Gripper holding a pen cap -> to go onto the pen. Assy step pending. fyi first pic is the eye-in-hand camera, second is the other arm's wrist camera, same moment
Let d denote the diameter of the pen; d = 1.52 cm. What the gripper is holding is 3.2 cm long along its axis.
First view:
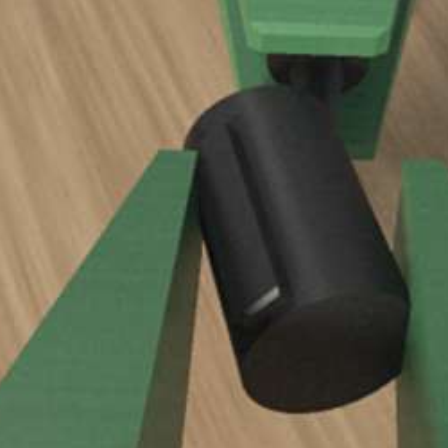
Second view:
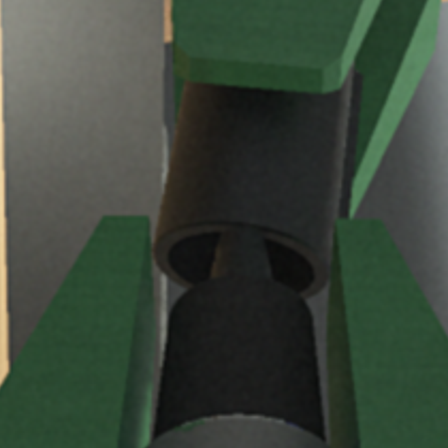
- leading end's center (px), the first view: (258, 143)
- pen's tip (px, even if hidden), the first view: (316, 126)
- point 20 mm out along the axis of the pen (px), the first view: (313, 262)
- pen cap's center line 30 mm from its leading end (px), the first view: (328, 340)
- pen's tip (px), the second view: (241, 241)
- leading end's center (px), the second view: (240, 267)
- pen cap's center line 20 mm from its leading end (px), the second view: (264, 112)
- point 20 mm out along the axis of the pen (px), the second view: (243, 114)
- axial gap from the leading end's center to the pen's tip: 3.1 mm
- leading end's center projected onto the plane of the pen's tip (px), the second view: (240, 289)
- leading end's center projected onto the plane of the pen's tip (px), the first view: (259, 124)
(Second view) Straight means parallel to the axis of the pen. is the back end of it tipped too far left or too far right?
right
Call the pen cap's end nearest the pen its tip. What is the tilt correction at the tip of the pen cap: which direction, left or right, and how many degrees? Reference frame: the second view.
Right, 7°
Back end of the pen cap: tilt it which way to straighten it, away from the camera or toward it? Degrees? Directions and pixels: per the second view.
Away from the camera, 17°
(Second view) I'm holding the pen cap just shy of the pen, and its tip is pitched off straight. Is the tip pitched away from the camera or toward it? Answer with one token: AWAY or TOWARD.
AWAY
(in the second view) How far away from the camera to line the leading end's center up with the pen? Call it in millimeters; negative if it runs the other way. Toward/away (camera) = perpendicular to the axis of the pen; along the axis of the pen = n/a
-7.2
